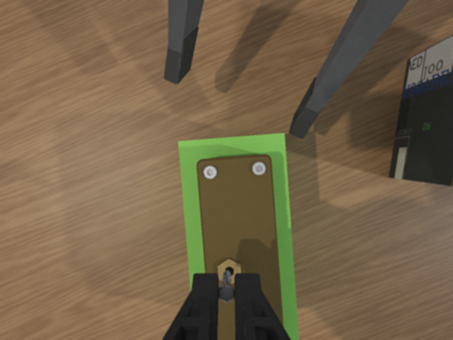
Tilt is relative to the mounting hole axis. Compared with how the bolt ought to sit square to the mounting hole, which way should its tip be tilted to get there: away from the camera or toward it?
Toward it
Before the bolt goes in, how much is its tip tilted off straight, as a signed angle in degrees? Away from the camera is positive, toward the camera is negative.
+6°
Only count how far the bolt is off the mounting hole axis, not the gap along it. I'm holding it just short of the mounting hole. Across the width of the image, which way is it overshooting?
To the left.
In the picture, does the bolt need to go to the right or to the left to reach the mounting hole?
It needs to go to the right.
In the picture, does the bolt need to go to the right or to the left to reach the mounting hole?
It needs to go to the right.
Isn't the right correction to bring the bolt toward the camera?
No
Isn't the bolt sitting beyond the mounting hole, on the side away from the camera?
No
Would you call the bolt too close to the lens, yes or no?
Yes
